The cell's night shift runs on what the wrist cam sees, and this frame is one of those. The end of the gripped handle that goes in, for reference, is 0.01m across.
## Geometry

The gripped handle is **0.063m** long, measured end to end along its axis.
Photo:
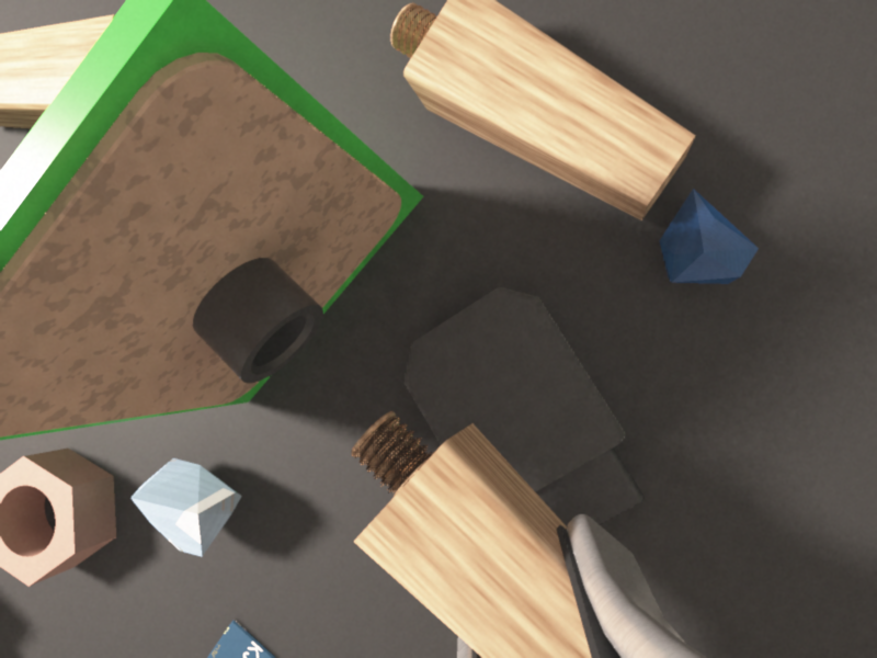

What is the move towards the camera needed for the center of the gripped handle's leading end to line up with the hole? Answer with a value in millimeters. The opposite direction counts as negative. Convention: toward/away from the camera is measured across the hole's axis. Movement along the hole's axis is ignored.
4.6
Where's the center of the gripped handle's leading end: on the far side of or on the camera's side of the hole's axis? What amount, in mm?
4.6 mm to the far side
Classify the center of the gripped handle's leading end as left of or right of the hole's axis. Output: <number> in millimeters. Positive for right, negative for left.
0.1
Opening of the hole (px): [283, 344]
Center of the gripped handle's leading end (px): [371, 432]
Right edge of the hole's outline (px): [309, 320]
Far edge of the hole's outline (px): [291, 352]
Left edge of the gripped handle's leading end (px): [350, 453]
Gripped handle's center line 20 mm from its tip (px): [461, 521]
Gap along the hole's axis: 19.5 mm
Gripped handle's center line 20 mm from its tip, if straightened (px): [461, 521]
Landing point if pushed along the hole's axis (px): [290, 350]
